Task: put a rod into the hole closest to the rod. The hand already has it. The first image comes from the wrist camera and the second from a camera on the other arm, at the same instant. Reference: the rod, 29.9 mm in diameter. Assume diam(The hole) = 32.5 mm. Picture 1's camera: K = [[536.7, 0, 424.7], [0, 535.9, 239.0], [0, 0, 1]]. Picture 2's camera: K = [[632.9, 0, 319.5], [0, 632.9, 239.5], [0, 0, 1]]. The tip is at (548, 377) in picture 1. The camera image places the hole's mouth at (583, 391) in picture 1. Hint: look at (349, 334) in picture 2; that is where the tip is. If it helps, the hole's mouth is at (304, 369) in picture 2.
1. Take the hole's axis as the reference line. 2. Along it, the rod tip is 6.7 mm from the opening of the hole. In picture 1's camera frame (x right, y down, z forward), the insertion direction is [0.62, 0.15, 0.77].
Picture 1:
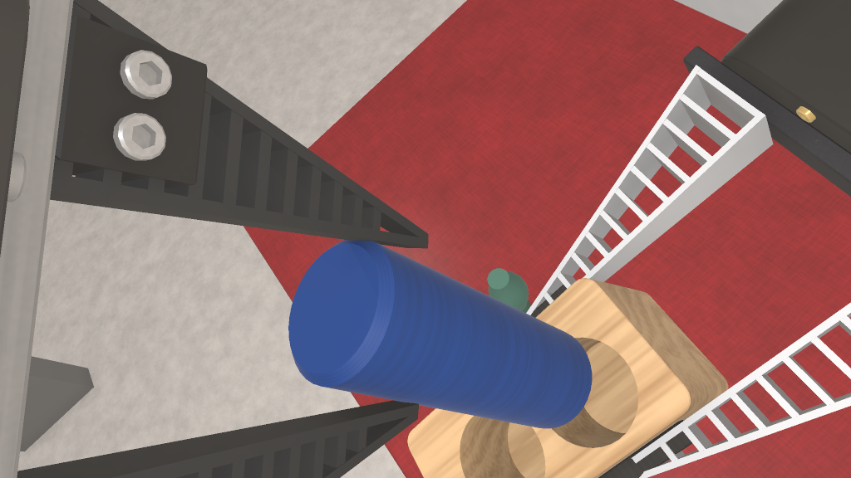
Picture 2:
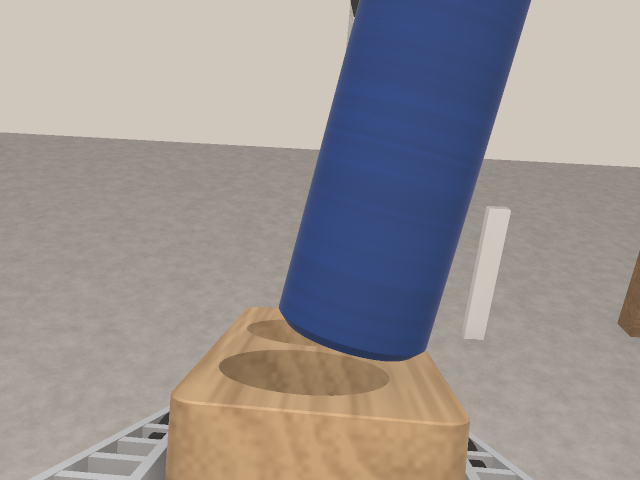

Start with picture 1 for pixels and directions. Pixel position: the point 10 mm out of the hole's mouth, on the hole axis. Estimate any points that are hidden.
(570, 393)
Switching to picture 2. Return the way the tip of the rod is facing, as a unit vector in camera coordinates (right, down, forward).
[-0.26, 0.96, 0.14]
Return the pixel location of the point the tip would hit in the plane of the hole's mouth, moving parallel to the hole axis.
(346, 368)
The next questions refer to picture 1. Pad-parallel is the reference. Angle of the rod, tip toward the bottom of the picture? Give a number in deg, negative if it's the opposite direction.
13.9
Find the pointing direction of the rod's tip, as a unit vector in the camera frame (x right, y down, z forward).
[0.64, 0.34, 0.69]
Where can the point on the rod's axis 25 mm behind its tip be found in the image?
(504, 363)
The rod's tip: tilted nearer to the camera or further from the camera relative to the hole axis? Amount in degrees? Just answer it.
0.4 deg nearer
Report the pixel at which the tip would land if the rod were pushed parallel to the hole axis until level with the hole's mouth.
(557, 376)
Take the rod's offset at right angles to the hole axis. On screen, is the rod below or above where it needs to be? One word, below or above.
above
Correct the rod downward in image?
Yes
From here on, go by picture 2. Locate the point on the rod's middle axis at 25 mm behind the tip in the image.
(384, 211)
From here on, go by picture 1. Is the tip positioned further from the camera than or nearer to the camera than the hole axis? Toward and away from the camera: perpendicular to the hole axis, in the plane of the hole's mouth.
further
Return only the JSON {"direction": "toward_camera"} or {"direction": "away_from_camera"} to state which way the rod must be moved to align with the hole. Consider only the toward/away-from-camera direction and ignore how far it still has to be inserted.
{"direction": "toward_camera"}
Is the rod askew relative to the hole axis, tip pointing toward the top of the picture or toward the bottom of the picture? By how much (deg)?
11.7 deg down
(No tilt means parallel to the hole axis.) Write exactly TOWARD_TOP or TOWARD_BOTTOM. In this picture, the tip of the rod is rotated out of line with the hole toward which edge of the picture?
TOWARD_BOTTOM
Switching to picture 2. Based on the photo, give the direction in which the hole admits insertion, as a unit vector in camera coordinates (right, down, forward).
[-0.08, 1.00, 0.05]
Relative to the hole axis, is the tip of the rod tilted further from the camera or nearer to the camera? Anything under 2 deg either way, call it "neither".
further
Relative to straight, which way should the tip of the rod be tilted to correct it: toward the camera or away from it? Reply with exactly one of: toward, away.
toward
